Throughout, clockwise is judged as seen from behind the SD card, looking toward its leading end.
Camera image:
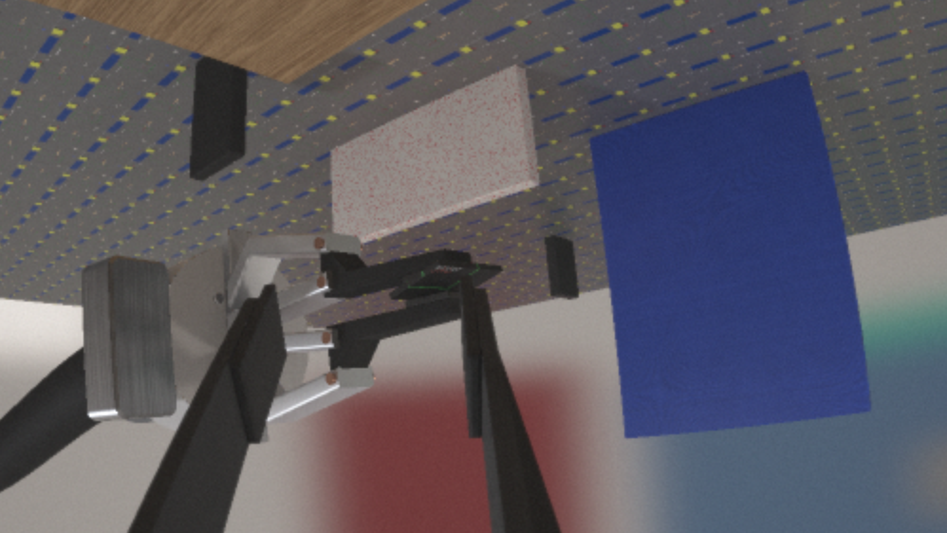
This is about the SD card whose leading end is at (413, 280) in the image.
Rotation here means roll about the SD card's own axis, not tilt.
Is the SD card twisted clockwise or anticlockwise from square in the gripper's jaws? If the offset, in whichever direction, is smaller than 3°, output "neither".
clockwise
